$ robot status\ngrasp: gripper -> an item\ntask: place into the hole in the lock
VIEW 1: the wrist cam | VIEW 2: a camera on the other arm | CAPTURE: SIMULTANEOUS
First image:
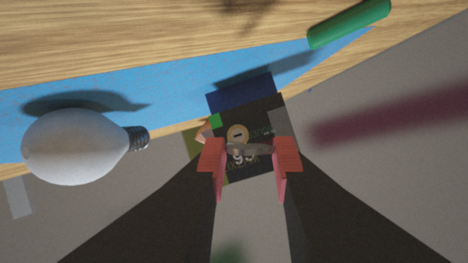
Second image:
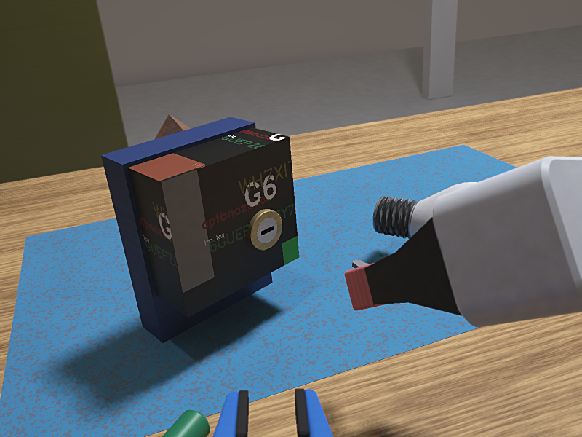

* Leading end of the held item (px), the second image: [357, 262]

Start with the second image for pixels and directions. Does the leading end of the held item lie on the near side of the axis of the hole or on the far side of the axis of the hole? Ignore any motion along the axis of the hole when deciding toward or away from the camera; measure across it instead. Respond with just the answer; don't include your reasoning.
Near side
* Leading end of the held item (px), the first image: [229, 142]
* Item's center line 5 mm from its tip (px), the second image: [362, 265]
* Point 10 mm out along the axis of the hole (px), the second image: [279, 236]
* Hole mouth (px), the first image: [237, 135]
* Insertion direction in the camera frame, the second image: [-0.68, -0.28, 0.68]

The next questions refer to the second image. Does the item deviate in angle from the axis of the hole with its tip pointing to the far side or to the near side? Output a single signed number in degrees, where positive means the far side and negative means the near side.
24

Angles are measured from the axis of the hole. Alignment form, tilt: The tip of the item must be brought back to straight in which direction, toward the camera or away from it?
The tip must be brought back 24° toward the camera.

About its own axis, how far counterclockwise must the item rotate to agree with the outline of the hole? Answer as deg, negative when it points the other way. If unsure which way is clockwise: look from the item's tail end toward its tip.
17

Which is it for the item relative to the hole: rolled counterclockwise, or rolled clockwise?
Clockwise
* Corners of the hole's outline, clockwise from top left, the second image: [260, 231], [273, 225], [273, 229], [261, 235]
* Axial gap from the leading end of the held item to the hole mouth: 61.7 mm
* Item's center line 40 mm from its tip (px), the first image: [254, 150]
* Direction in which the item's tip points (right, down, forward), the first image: [-0.33, -0.04, 0.94]
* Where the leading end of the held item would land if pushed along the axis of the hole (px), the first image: [237, 138]
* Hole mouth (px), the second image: [267, 230]
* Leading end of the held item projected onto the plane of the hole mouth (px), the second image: [268, 224]
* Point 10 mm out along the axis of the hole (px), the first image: [236, 135]

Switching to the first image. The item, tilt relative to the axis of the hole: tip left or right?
Left
